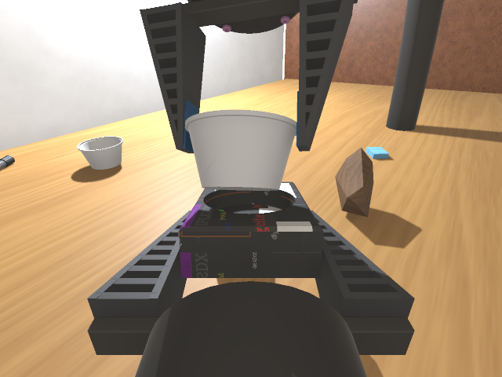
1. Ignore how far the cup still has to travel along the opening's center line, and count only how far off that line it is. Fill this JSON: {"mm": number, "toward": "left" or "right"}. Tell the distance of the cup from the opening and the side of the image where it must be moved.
{"mm": 4.4, "toward": "right"}
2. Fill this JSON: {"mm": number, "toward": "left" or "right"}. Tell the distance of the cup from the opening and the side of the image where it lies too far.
{"mm": 4.4, "toward": "left"}
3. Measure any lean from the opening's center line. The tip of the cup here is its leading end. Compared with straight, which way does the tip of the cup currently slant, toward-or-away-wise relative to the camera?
Toward the camera
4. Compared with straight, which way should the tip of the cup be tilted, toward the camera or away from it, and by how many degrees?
Away from the camera, 17.6°
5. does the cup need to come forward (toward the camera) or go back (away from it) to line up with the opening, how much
back, 15.6 mm
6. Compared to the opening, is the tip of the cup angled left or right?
Left.
